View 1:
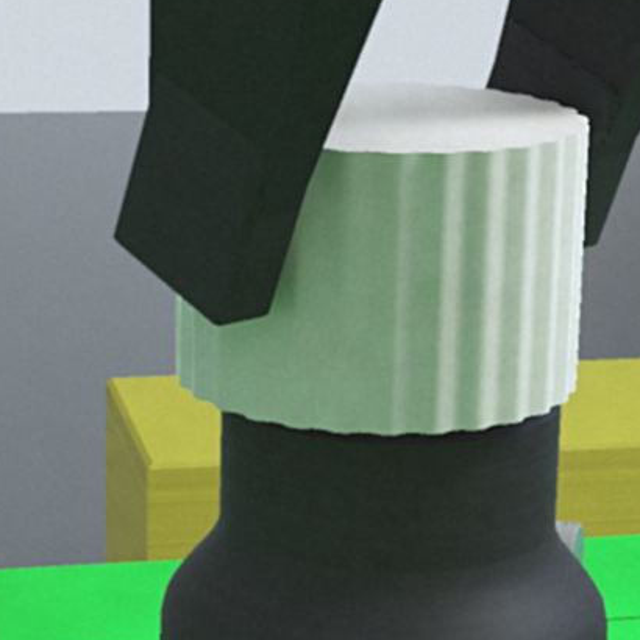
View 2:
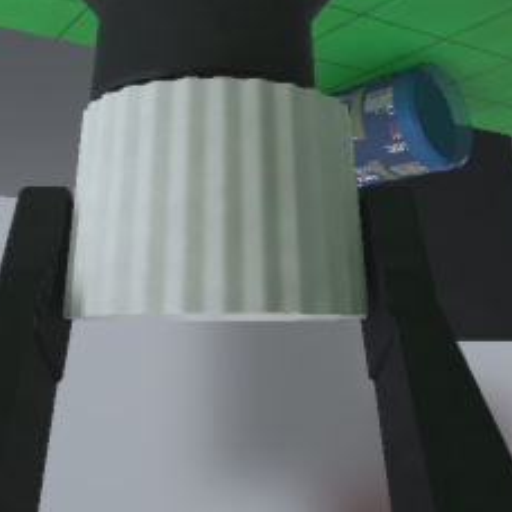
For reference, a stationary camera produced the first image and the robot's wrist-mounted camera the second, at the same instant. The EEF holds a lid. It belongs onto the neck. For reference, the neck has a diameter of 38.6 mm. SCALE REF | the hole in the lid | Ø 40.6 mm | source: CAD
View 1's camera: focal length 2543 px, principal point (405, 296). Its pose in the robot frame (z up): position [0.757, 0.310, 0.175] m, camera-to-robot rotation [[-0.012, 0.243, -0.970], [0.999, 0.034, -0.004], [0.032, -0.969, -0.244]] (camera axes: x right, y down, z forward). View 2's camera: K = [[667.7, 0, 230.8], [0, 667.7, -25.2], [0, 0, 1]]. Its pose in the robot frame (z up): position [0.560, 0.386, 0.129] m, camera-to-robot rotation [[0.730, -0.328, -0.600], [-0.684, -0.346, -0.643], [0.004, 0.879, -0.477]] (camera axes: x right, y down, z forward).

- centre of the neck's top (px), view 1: (391, 387)
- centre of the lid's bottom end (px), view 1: (375, 375)
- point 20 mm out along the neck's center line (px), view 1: (397, 214)
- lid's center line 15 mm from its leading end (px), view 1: (379, 245)
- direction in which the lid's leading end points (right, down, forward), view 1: [-0.03, 0.97, 0.24]
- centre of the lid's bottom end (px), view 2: (217, 122)
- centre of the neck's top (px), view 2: (203, 111)
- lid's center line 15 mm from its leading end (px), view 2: (216, 214)
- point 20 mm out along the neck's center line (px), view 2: (201, 235)
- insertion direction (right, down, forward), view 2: [0.00, -0.88, 0.48]
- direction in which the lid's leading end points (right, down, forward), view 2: [0.00, -0.88, 0.48]
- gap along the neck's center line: 2 mm
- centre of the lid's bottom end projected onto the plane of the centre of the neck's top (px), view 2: (217, 112)
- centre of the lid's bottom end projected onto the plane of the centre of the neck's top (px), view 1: (375, 390)

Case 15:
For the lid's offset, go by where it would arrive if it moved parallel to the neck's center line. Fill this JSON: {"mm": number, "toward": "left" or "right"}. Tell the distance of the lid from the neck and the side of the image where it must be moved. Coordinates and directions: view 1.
{"mm": 2, "toward": "right"}

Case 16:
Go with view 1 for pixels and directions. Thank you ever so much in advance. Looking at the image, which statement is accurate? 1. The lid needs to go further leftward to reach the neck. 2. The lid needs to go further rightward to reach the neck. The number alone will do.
2

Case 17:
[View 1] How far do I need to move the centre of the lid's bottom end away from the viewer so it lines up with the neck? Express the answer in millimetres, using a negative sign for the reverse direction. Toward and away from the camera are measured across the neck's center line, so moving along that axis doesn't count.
1

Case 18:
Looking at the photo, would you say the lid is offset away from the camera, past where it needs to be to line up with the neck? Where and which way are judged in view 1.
No

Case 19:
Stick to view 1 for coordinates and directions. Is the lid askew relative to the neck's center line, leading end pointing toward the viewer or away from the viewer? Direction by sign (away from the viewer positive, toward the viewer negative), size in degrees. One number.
0
